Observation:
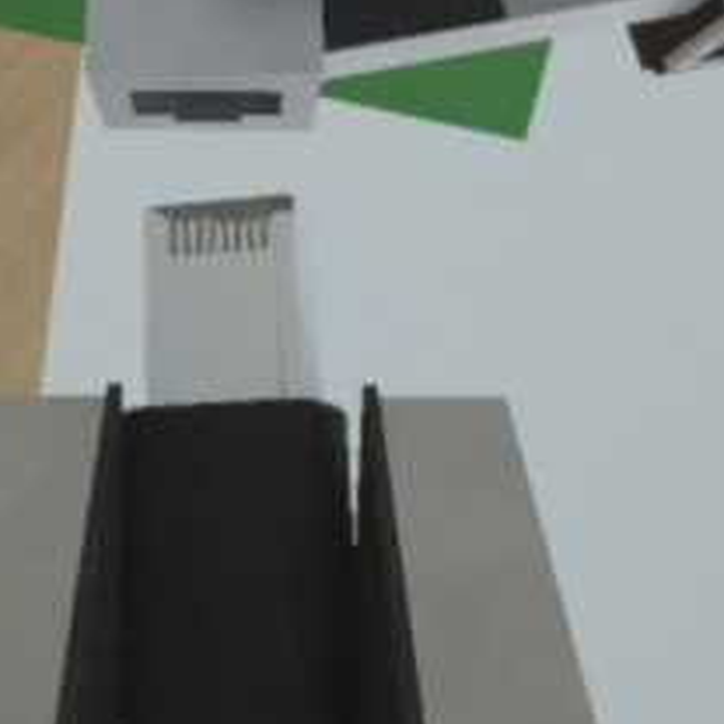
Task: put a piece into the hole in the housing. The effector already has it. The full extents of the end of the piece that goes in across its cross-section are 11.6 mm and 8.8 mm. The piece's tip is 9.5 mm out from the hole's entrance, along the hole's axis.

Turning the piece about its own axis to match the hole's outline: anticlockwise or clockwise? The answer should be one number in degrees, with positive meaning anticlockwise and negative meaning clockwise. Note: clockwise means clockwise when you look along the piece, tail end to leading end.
-16

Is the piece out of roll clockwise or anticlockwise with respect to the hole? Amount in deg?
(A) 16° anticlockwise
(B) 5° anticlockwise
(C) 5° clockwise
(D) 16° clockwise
A

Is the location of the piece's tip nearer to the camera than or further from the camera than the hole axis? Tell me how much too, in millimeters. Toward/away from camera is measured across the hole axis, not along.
4 mm nearer

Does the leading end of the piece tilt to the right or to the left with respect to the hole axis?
Left

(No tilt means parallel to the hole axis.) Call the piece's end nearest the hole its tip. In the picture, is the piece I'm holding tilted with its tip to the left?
Yes

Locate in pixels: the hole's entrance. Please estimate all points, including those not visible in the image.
(206, 103)

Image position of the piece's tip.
(229, 208)

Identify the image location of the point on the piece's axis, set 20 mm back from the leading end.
(238, 478)

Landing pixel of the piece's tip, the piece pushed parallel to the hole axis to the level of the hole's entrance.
(230, 88)
